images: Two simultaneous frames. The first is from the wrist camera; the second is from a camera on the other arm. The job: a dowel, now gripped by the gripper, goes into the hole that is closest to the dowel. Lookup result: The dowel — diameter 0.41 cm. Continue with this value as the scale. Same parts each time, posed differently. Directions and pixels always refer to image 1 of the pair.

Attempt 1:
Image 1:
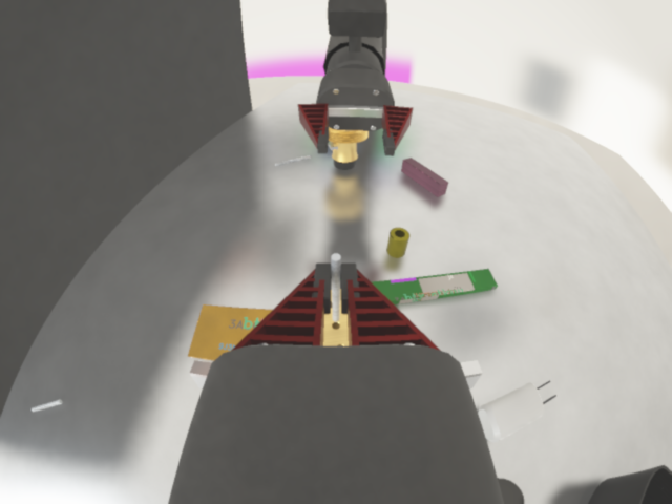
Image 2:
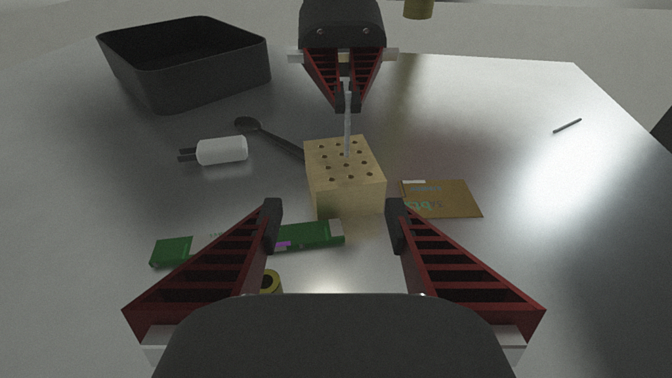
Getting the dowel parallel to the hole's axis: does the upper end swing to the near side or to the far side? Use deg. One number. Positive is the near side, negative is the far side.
0
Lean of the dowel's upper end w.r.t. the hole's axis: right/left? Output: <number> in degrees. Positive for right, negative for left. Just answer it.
0

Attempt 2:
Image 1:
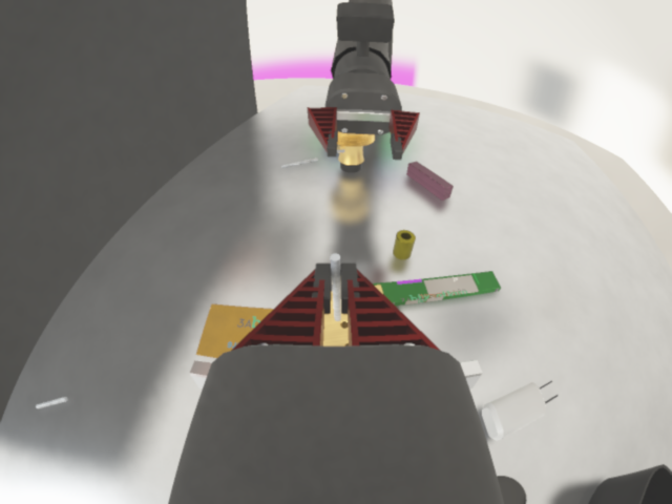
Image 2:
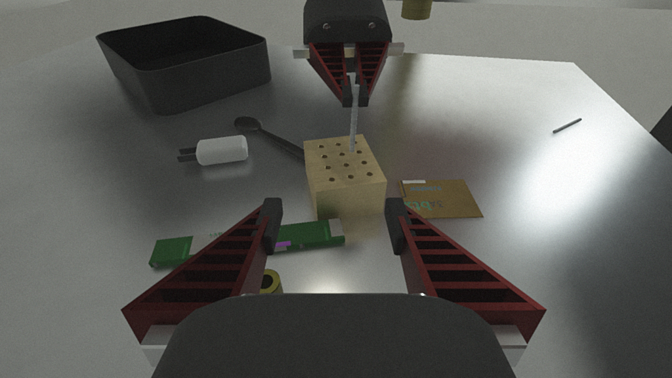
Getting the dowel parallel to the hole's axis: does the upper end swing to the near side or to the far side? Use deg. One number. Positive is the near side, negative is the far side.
-1
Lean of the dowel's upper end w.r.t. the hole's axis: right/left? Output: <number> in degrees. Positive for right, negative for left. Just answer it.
-1

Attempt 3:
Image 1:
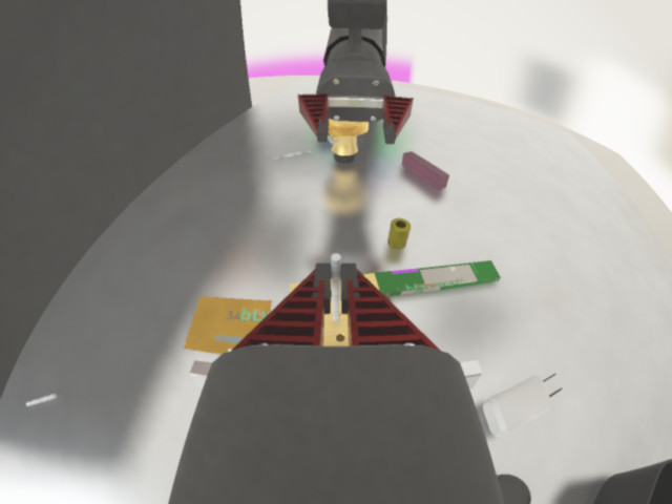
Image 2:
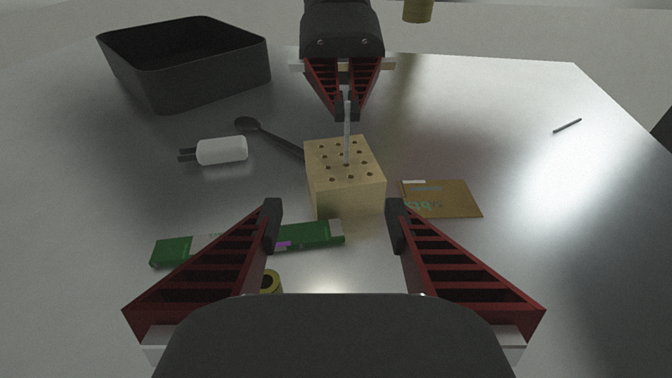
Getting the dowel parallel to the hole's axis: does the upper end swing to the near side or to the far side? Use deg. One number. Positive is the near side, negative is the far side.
0
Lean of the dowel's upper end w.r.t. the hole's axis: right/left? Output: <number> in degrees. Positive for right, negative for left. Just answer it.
0

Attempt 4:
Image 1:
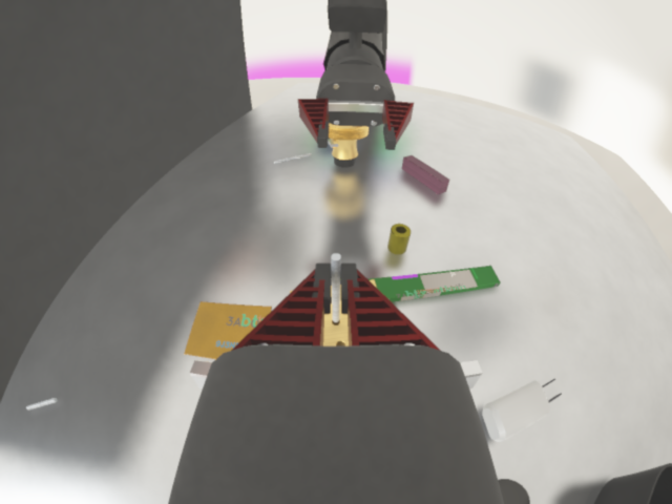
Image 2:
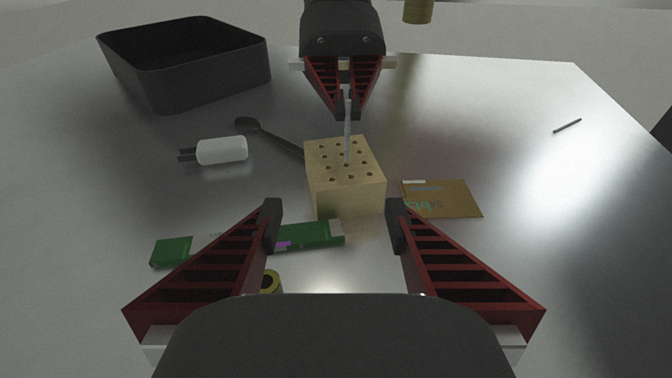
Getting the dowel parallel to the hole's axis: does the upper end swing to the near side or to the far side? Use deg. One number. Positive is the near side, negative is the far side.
0
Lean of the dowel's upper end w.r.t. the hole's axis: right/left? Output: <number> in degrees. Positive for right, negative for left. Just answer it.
0

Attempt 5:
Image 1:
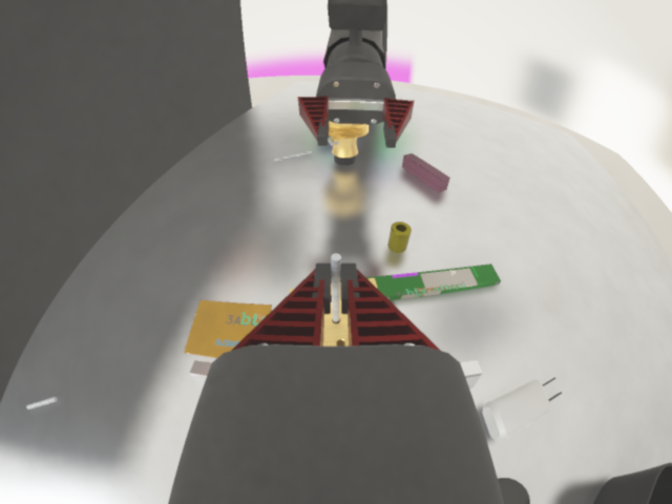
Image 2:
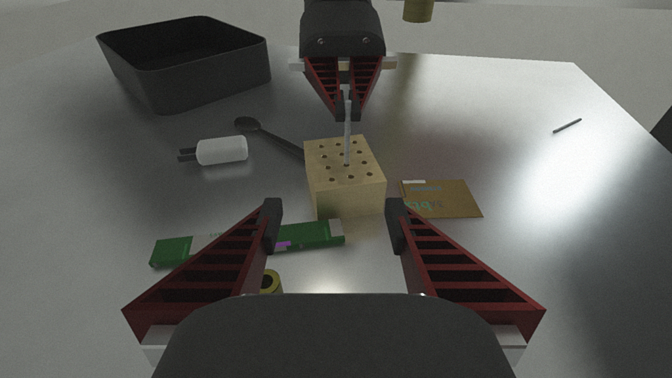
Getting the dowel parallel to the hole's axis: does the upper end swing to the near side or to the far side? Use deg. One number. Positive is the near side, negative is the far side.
0
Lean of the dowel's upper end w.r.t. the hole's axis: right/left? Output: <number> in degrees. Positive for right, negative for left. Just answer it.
0

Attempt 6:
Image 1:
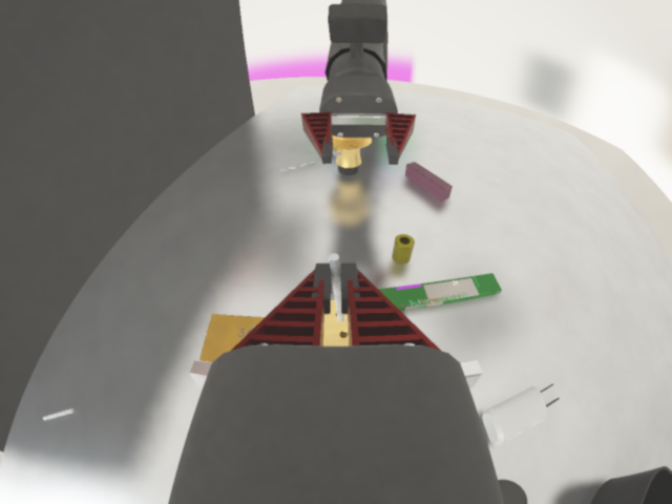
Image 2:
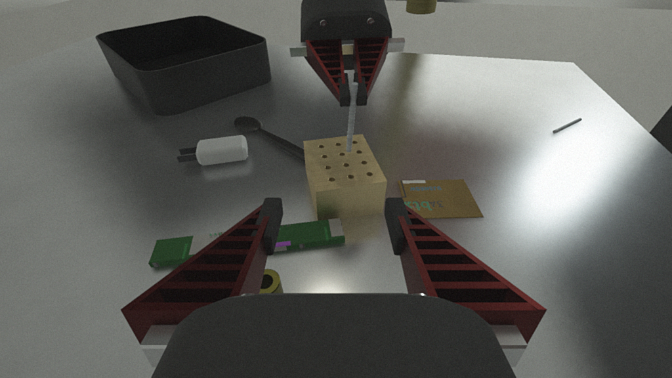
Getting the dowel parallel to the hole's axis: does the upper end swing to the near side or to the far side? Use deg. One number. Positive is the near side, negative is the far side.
0
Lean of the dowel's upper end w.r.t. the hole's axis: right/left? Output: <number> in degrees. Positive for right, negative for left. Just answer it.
-3
